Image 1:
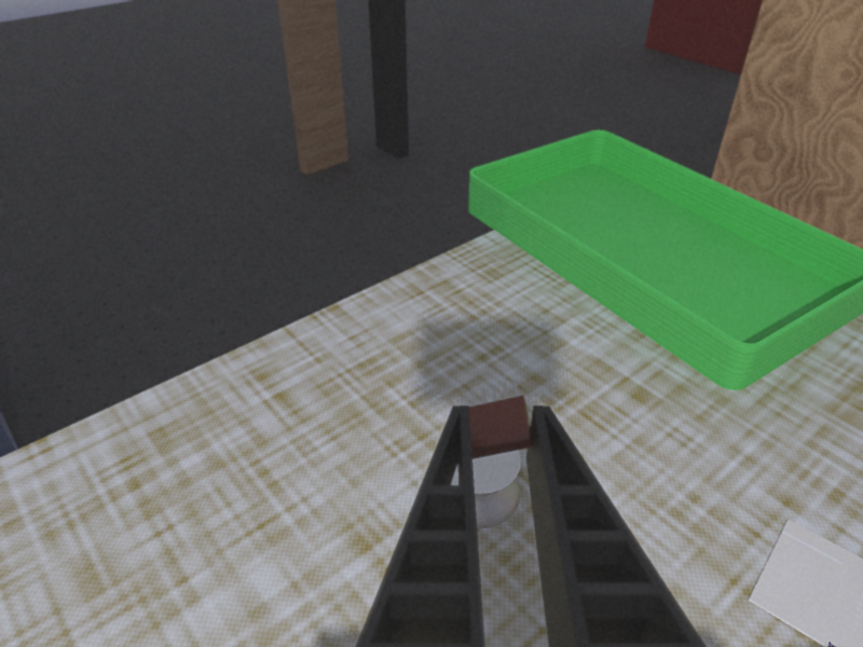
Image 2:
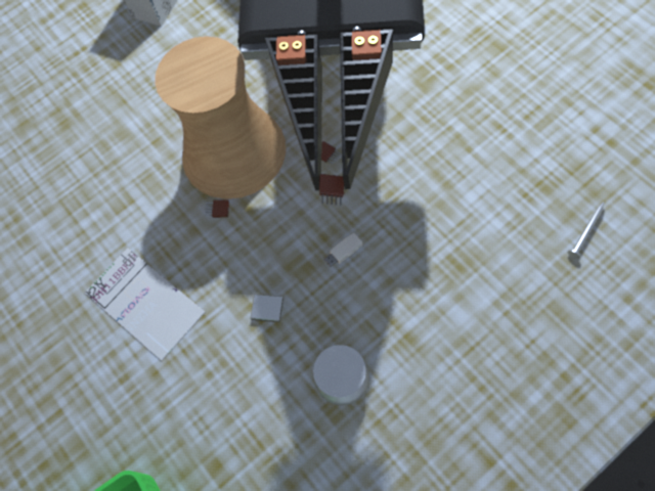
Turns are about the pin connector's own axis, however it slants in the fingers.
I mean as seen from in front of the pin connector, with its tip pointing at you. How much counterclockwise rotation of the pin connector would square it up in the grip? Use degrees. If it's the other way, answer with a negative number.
+18
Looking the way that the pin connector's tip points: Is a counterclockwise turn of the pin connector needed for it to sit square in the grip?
No
